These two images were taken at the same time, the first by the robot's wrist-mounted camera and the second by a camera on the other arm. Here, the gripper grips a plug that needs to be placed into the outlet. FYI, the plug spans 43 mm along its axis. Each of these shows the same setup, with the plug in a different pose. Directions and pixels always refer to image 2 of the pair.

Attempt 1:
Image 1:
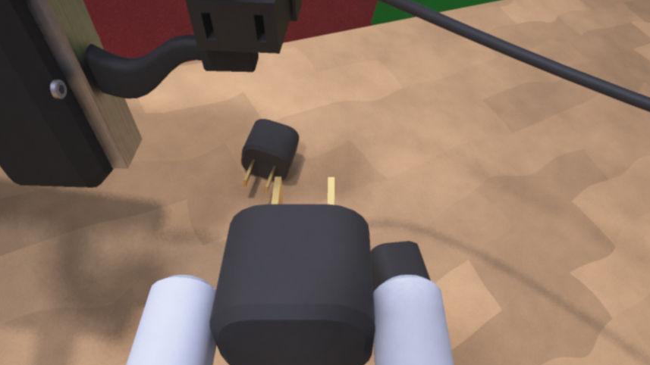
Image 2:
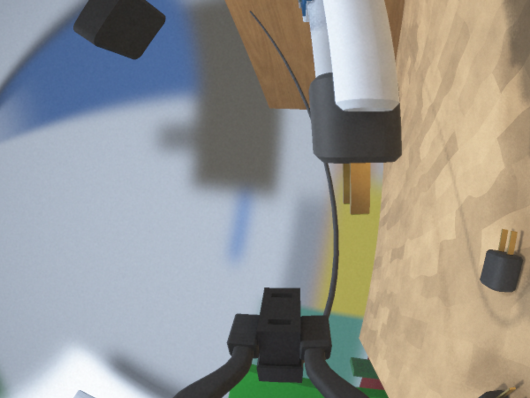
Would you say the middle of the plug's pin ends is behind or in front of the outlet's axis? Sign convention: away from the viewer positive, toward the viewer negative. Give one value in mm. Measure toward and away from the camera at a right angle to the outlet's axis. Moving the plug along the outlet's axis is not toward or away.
22

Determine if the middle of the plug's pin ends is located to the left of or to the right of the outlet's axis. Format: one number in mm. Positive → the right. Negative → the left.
23

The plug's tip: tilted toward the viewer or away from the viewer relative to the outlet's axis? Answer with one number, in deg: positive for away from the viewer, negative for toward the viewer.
-5

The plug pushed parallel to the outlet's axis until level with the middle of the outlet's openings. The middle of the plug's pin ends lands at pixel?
[348, 272]

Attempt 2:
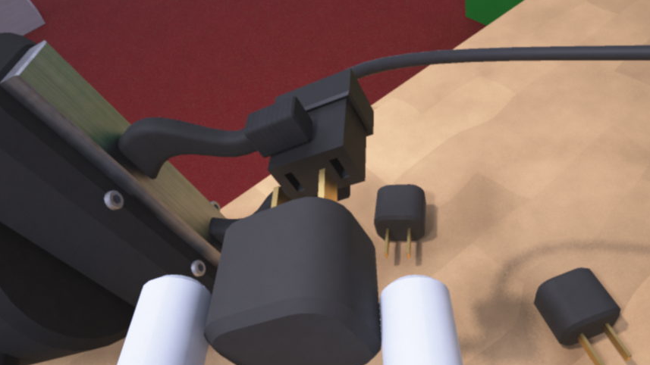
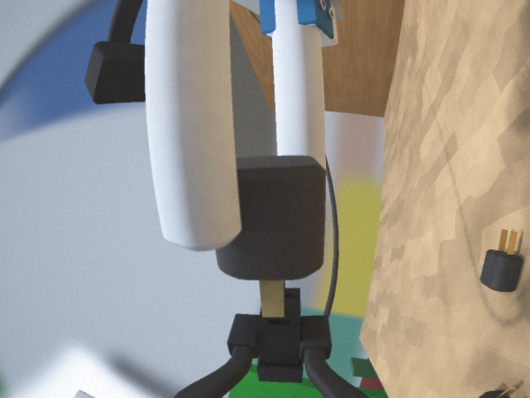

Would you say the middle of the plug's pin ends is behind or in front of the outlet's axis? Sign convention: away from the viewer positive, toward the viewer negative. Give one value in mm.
-2

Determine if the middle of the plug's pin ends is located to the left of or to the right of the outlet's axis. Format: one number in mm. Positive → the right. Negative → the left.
-2

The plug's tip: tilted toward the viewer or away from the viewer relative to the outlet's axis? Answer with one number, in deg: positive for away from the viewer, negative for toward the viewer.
-4

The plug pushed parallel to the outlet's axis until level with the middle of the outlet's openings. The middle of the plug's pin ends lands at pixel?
[275, 311]

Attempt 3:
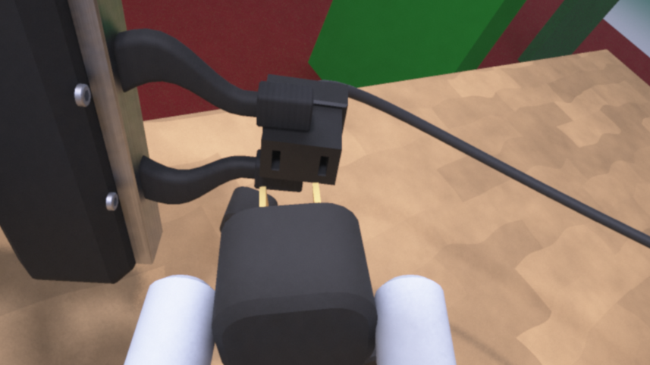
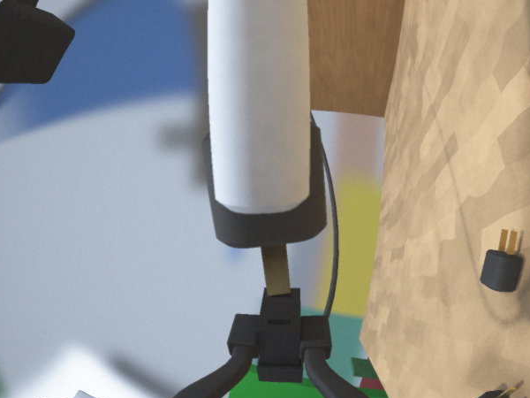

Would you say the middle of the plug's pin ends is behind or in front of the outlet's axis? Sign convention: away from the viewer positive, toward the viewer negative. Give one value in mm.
-2

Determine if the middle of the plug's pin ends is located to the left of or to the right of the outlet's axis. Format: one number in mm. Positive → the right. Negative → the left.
-1

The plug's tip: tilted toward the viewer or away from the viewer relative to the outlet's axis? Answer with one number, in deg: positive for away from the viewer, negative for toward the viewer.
-7

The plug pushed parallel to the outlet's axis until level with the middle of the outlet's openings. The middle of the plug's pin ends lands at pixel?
[278, 311]

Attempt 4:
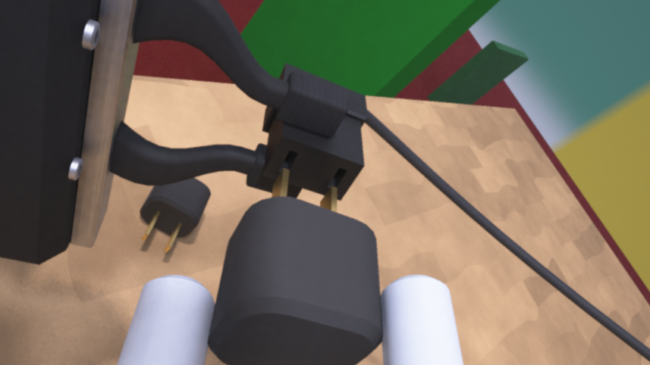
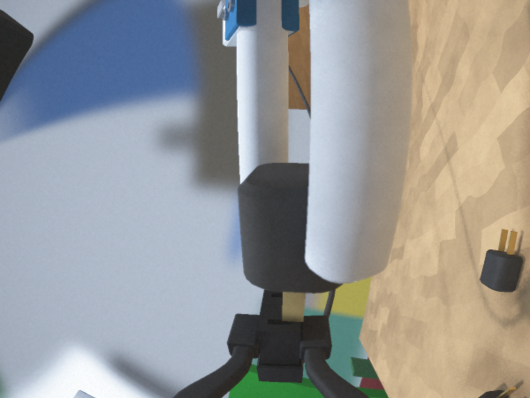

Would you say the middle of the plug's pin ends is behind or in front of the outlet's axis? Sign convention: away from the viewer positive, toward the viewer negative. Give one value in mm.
0

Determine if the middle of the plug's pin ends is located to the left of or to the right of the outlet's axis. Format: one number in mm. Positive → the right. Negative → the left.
4

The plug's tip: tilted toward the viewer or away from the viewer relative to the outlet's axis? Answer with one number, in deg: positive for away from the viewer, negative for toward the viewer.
1

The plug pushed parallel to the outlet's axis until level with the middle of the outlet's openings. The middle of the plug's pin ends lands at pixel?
[293, 308]
